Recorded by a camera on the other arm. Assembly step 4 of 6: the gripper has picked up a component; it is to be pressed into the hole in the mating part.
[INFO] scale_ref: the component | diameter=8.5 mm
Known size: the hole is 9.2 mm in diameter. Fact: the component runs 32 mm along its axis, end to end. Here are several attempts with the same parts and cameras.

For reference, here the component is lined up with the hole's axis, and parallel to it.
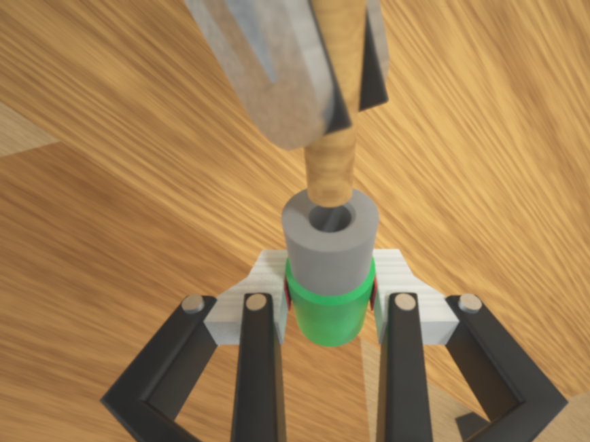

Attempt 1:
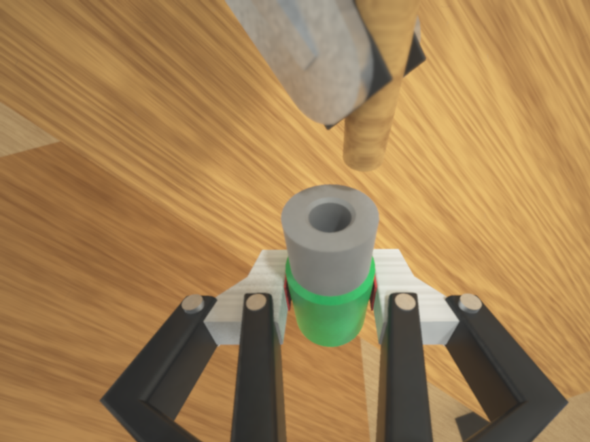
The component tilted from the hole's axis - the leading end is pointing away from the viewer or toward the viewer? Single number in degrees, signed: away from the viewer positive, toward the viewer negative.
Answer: 11
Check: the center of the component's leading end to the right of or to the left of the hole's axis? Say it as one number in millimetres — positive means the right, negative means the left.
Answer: 6
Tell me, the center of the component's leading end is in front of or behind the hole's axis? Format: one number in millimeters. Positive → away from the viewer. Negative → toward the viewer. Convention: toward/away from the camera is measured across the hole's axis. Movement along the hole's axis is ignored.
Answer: 10
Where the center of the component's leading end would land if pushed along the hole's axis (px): [360, 186]

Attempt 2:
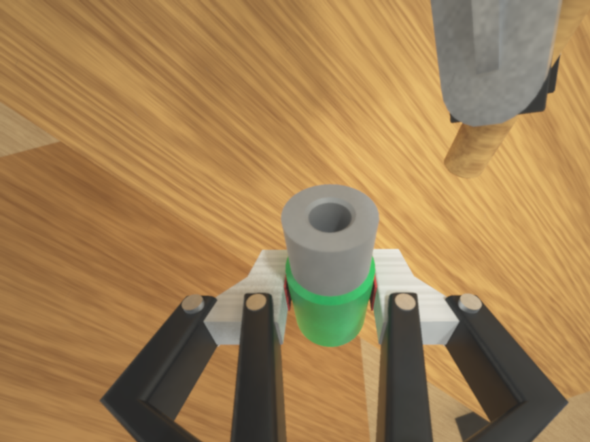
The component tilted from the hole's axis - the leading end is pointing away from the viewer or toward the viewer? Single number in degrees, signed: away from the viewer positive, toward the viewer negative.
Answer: 2
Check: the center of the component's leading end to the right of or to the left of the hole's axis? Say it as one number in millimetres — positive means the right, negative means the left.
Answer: 25
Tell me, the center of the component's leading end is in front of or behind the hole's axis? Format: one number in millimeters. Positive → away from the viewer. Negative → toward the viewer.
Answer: 20
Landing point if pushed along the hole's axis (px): [456, 179]

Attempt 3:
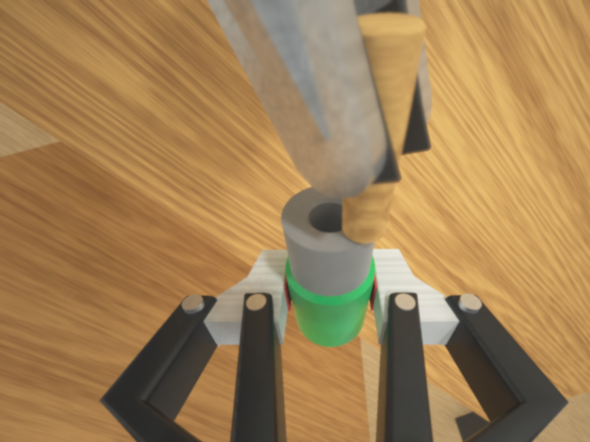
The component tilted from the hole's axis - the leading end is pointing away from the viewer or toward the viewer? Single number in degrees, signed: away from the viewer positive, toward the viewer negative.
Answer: 0
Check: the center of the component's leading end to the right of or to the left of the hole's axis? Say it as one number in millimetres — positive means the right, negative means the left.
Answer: 7
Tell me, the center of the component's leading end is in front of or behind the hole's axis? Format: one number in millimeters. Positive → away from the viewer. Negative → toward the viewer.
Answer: -4
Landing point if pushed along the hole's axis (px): [363, 229]

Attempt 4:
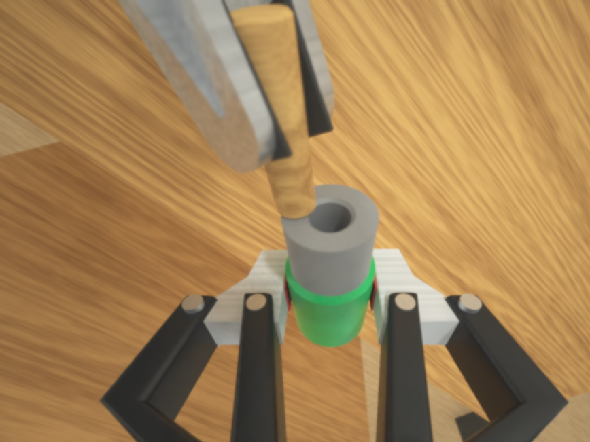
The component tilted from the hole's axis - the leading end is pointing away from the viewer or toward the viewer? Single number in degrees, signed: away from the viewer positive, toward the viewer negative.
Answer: 1
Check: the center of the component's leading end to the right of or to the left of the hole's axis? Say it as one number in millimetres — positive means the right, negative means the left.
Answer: -7
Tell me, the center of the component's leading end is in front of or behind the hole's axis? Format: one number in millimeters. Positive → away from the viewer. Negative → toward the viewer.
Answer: 3
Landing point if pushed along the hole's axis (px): [296, 207]

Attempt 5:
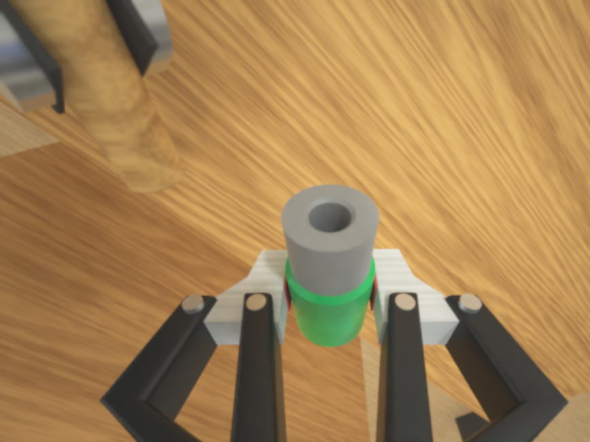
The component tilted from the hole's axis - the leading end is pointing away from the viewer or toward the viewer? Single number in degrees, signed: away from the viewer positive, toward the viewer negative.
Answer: 0
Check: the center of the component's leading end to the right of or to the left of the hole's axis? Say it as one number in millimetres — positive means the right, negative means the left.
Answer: -28
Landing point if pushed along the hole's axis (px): [191, 234]
